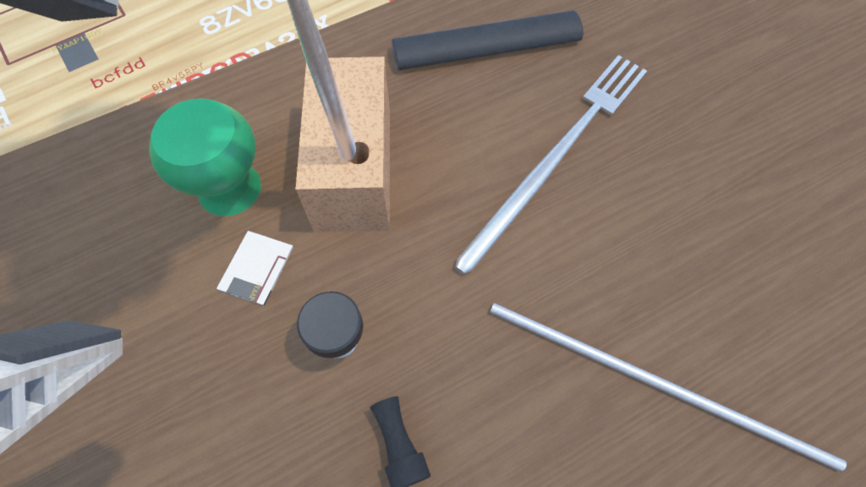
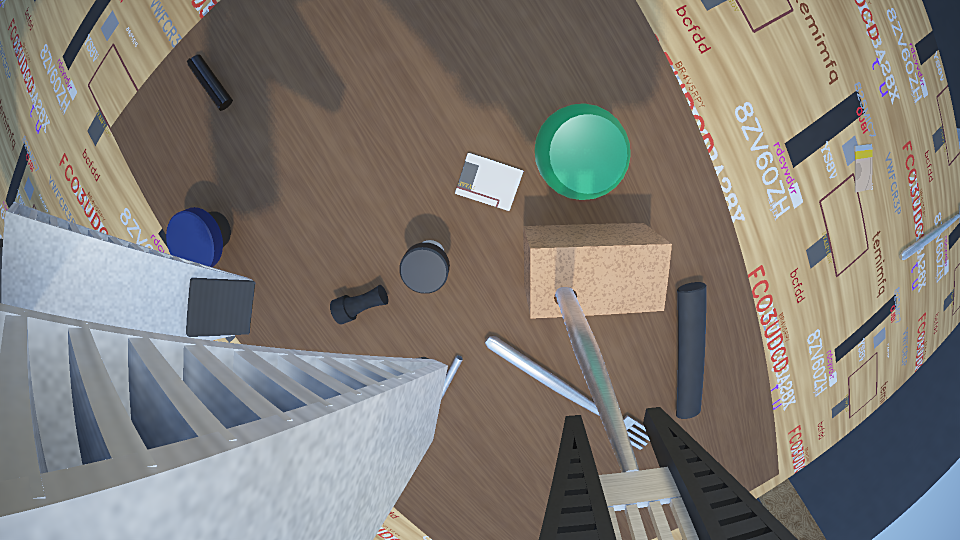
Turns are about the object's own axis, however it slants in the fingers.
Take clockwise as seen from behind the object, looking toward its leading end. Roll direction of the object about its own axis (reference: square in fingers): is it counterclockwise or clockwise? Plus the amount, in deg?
0°
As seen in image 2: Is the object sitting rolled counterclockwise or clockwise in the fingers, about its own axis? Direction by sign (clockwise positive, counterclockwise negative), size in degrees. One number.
0
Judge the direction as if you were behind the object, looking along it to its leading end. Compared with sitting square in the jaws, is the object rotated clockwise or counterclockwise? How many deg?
0°
